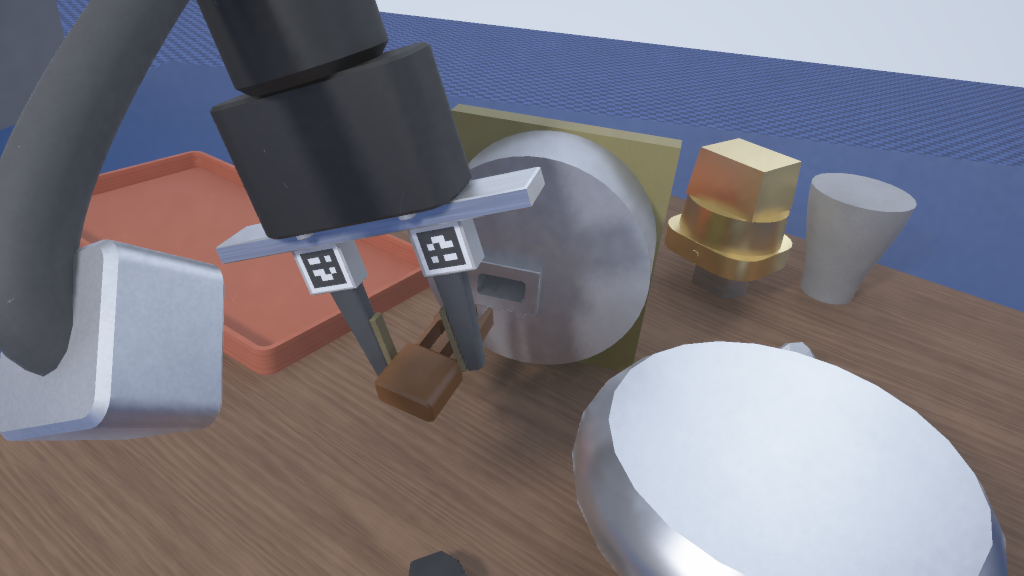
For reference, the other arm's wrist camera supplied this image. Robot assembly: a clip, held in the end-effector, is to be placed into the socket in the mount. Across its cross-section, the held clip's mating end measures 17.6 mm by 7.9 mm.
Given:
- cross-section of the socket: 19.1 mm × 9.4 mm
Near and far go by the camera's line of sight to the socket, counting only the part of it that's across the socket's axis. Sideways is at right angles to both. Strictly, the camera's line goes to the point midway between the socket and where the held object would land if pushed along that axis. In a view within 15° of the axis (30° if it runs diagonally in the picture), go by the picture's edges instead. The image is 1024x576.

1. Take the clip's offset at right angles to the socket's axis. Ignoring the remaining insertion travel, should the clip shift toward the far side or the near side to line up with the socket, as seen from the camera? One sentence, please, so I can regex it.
It should shift toward the far side.
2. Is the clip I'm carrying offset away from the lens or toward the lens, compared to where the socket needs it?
It's offset toward the lens.
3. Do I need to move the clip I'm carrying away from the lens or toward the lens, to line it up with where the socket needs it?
I need to move it away from the lens.
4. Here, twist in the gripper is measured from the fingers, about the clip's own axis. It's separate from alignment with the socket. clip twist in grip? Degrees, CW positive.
+19°
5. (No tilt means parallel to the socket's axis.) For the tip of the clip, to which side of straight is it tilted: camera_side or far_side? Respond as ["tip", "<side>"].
["tip", "camera_side"]
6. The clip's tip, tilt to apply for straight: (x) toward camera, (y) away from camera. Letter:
y
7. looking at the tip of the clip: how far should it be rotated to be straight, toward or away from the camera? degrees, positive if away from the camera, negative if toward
+20°
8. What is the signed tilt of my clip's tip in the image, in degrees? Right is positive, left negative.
6°
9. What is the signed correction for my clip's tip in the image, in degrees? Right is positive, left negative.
-6°
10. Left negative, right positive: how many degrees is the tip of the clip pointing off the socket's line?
6°
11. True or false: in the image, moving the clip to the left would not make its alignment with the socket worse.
False
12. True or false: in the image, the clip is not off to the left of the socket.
False
